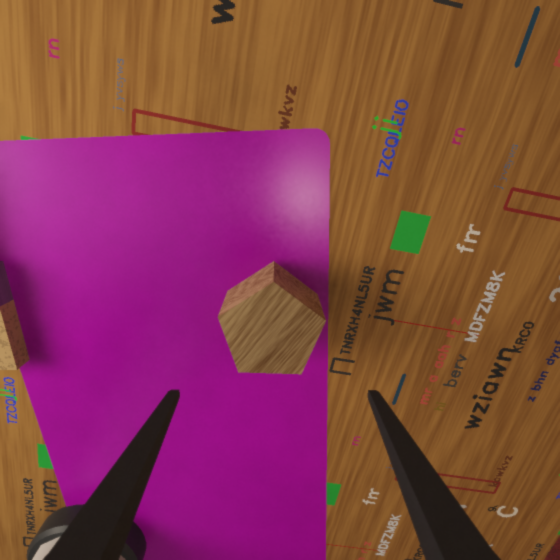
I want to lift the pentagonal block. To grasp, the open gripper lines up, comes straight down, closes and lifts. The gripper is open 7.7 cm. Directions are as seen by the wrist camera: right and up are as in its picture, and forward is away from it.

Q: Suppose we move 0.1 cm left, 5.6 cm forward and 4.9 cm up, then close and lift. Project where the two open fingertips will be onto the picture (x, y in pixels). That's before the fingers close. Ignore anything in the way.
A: (207, 275) and (341, 276)

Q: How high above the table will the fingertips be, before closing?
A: 2.0 cm

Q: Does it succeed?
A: No.

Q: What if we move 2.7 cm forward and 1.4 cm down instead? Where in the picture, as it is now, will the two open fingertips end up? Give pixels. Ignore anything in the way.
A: (195, 403) and (353, 404)

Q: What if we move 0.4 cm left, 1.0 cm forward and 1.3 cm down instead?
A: (177, 414) and (353, 414)

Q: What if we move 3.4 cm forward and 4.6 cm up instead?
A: (199, 280) and (350, 282)

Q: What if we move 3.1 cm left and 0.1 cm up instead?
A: (104, 389) and (292, 389)

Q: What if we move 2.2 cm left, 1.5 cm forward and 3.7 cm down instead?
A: (141, 462) and (311, 461)

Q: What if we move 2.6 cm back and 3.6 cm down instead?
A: (156, 529) and (388, 528)

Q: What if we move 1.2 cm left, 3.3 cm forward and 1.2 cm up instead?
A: (175, 347) and (327, 348)
